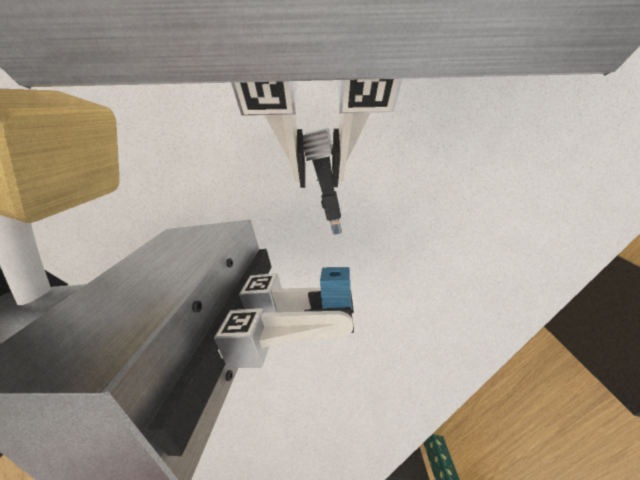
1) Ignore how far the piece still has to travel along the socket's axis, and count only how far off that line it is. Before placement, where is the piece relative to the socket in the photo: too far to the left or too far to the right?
It's too far to the right.
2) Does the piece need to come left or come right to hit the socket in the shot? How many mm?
Left, 2.3 mm
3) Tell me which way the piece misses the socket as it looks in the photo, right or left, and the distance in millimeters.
Right, 2.3 millimeters
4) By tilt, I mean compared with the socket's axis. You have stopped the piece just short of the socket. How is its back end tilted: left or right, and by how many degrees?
Left, 8°
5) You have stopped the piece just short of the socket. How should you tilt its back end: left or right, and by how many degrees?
Right, 8°
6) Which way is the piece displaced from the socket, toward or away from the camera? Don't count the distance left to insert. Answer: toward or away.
away
